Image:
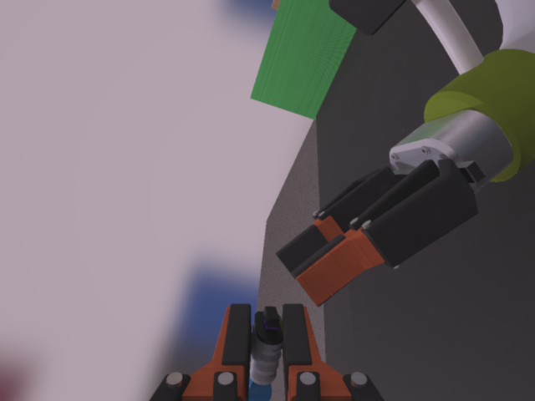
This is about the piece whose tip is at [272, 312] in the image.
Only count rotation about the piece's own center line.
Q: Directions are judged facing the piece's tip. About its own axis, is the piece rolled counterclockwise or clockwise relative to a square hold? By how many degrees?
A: counterclockwise, 9°
